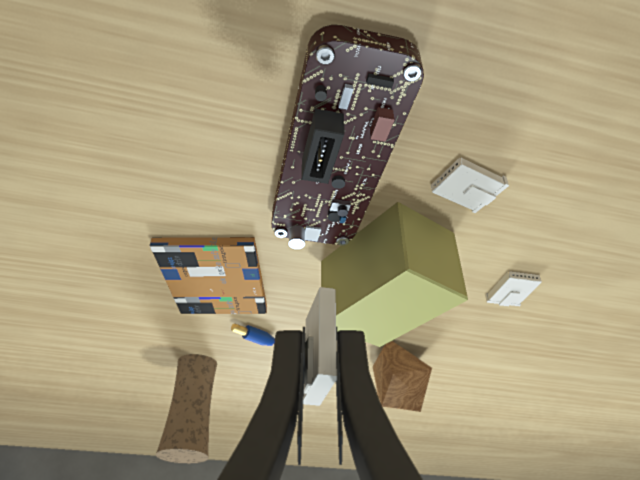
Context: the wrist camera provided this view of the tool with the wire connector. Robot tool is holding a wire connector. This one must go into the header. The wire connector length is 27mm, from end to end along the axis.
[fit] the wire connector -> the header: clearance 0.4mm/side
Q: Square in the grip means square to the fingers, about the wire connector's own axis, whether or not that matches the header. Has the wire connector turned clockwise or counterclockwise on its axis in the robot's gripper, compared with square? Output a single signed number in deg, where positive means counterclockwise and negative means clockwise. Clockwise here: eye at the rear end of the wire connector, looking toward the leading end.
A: -13
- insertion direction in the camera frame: [0.00, -0.79, 0.62]

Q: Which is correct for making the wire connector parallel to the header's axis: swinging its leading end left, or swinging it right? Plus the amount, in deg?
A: 0°
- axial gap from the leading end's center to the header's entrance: 63.0 mm
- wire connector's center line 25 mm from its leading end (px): x=319, y=382
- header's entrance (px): x=321, y=158

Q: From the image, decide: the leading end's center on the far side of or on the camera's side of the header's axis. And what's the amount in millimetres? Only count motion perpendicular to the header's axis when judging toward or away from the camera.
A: far side, 2.7 mm
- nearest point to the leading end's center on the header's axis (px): x=321, y=300
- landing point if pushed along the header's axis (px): x=320, y=163
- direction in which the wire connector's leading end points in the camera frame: [0.01, -0.79, 0.62]
